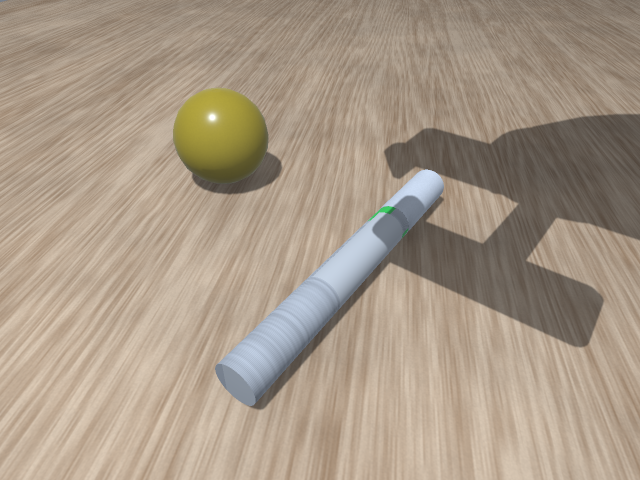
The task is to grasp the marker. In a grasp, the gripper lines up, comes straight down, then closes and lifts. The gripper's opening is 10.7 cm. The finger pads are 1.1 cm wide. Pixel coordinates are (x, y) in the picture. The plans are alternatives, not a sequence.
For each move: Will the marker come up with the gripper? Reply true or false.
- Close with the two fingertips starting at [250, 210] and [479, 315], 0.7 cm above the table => true
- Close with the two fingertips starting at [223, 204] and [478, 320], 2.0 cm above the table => false
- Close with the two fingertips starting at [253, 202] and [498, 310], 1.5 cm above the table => false
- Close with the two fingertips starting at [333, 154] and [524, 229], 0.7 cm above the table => true
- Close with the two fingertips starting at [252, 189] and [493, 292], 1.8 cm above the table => false
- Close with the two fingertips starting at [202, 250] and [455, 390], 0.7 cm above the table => true
